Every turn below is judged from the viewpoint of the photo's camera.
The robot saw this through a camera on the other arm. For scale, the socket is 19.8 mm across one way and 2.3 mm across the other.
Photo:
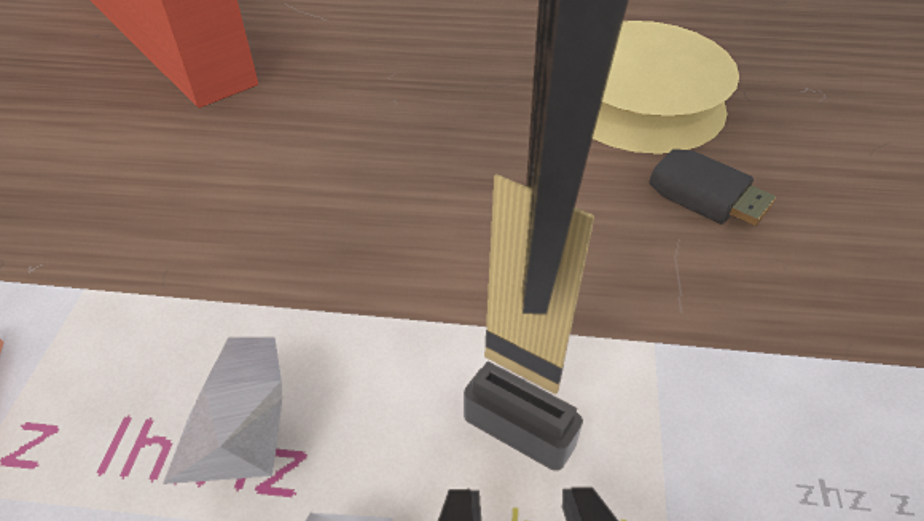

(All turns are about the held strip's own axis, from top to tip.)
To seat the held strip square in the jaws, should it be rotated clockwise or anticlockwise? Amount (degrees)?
anticlockwise, 31 deg
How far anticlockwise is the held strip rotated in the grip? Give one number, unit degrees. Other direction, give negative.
-31
